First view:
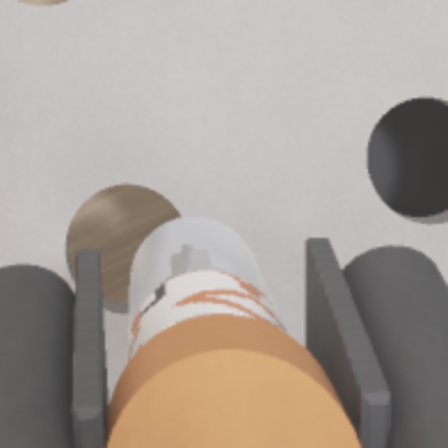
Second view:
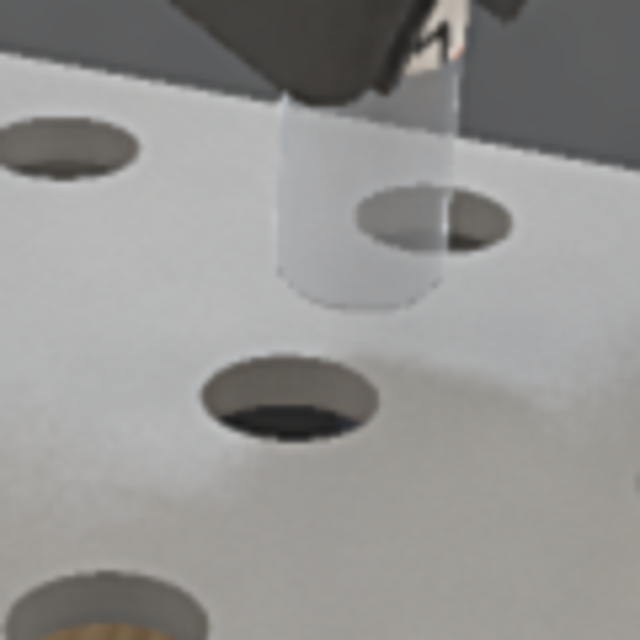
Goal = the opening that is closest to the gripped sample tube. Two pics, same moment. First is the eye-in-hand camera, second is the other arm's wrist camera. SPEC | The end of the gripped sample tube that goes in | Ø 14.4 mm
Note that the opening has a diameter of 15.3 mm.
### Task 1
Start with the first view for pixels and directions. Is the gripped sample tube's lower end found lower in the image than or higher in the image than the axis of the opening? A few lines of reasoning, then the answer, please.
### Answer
Leading end at (194, 280), opening at (127, 248)
Gap along the axis ≈ 9.3 mm
Pushed straight in, it lands at (187, 261)
Its miss has a component of 12.3 px toward the bottom of the picture
Scale that way ≈ 8.58 px/mm
Offset = 12.3 / 8.58 = 1.4 mm
=> lower
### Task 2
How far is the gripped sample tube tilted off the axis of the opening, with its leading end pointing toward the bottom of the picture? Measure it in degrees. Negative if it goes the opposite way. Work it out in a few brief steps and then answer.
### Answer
Leading end at (194, 280)
30 mm back along its center line: (215, 391)
If it were straight, that would be at (225, 373)
The difference has a component of 18.8 px toward the bottom of the picture
At about 13.17 px/mm, that's 18.8 / 13.17 = 1.4 mm
Its rear end leans asin(1.4 / 30) = 3° that way, so its leading end points toward the top of the picture
=> -3
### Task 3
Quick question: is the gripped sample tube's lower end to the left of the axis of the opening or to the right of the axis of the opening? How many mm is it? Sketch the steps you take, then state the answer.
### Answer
Leading end at (194, 280), opening at (127, 248)
Gap along the axis ≈ 9.3 mm
Pushed straight in, it lands at (187, 261)
Its miss has a component of 59.6 px to the right
Scale that way ≈ 8.22 px/mm
Offset = 59.6 / 8.22 = 7.3 mm
=> 7.3 mm right
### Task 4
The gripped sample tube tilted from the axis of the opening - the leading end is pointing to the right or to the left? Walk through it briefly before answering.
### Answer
Leading end at (194, 280)
30 mm back along its center line: (215, 391)
If it were straight, that would be at (225, 373)
The difference has a component of 10.4 px to the left
At about 12.41 px/mm, that's 10.4 / 12.41 = 0.8 mm
Its rear end leans asin(0.8 / 30) = 2° that way, so its leading end points to the right
=> right
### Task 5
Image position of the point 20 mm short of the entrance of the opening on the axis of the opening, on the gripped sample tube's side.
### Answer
(131, 291)
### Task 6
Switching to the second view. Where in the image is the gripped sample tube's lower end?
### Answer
(357, 274)
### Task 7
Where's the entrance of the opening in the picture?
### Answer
(290, 397)
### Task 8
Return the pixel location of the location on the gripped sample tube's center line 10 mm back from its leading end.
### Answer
(365, 168)
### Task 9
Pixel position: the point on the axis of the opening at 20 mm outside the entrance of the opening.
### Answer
(296, 181)
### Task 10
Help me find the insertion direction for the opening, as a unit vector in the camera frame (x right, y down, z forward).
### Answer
[-0.06, 0.83, 0.55]
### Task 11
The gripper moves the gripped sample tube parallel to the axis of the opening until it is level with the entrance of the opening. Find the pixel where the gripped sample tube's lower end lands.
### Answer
(353, 371)
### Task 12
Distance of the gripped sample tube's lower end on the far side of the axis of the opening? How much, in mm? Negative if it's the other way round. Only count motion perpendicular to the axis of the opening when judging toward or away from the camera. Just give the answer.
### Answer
5.1
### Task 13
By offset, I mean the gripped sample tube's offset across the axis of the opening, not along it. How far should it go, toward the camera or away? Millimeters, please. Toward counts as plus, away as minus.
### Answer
+5.1 mm
